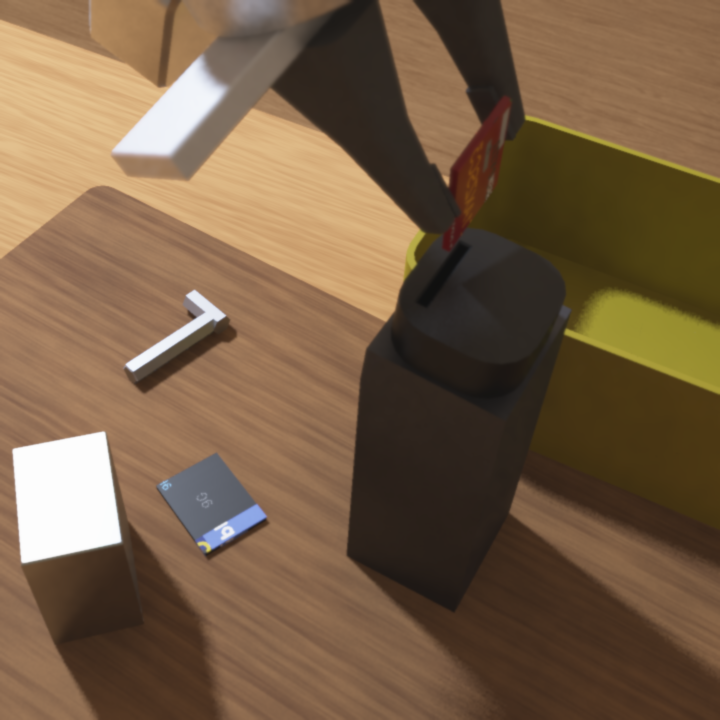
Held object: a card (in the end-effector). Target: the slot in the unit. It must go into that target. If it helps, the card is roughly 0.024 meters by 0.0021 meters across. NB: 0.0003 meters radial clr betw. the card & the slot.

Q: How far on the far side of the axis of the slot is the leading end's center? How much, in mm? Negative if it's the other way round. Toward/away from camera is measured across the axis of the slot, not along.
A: +13

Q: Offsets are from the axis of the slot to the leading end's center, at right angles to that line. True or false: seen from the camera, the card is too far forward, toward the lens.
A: False

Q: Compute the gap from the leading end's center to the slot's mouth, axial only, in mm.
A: 9 mm

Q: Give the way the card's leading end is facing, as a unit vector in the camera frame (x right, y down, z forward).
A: [0.01, 0.45, 0.89]

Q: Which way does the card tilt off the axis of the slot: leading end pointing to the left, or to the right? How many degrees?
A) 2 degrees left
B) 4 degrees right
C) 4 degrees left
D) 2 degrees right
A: B

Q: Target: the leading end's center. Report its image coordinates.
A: (469, 216)

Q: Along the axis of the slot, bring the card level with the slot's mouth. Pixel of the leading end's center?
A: (462, 241)

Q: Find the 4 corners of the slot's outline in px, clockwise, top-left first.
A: (460, 241), (470, 246), (426, 306), (416, 301)

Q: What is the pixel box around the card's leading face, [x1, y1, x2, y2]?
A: [441, 181, 497, 252]

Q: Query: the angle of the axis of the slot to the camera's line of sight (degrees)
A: 44 degrees

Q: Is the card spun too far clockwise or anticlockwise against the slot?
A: clockwise

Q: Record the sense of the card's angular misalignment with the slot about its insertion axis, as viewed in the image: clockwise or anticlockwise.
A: clockwise

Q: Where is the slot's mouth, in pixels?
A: (444, 273)

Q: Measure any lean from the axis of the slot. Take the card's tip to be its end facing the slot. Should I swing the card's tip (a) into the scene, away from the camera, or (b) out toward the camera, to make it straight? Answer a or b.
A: b

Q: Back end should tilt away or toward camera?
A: away

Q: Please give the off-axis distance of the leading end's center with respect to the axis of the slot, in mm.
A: 13 mm
